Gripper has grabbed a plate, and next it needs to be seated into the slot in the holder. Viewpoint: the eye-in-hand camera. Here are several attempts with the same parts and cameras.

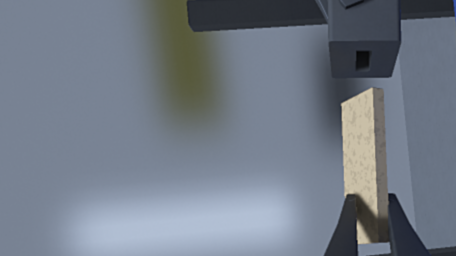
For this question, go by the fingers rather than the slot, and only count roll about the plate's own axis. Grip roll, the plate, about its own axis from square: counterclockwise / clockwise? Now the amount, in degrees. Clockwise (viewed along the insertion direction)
clockwise, 29°
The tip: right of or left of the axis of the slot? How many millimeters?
left, 0.5 mm
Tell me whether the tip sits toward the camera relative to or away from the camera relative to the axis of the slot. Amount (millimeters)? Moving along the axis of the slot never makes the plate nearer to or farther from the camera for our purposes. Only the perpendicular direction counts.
away, 6.7 mm

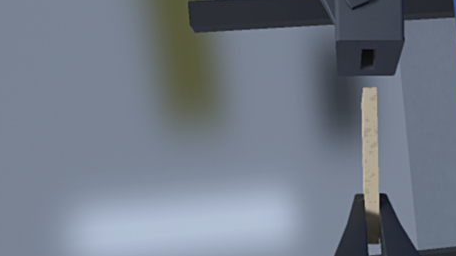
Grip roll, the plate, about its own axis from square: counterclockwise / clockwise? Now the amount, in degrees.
0°
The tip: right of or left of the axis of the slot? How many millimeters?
0.0 mm
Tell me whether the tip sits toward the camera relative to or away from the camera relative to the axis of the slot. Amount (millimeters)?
0.0 mm

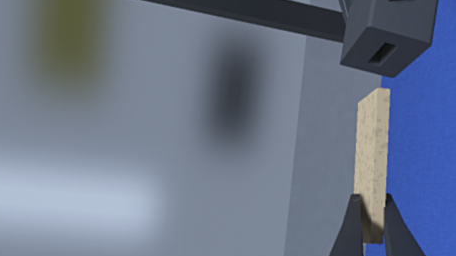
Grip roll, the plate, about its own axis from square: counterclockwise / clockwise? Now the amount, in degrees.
clockwise, 16°
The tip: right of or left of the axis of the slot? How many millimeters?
left, 0.5 mm
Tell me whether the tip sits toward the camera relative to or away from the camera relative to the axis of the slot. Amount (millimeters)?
away, 2.3 mm

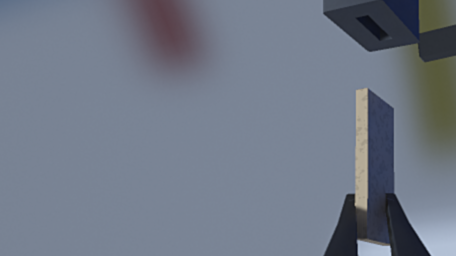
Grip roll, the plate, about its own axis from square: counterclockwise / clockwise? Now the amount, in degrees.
counterclockwise, 29°
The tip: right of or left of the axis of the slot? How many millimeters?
right, 0.2 mm
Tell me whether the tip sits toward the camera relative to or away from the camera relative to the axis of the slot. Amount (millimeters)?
away, 0.1 mm

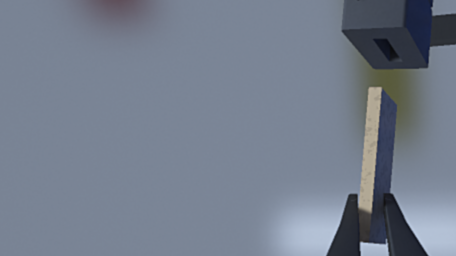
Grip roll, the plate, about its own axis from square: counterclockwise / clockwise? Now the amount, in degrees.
counterclockwise, 19°
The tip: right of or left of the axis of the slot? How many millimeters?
left, 0.1 mm
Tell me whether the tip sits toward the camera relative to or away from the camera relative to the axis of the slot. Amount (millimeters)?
toward, 0.2 mm
